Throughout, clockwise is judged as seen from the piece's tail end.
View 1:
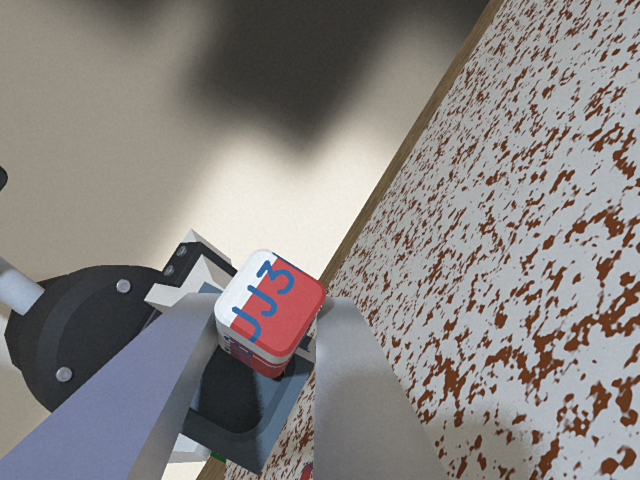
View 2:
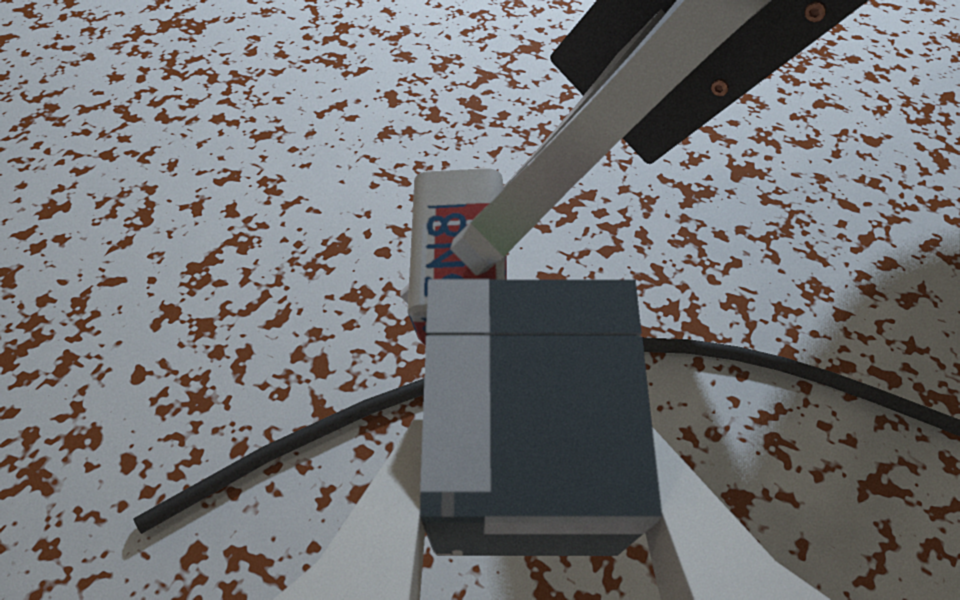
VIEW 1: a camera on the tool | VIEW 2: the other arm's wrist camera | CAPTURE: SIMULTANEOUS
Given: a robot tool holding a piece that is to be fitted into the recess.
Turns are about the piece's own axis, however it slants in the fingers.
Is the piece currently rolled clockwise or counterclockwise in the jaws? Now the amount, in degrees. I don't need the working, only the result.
Clockwise, 30°
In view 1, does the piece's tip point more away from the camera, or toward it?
Away
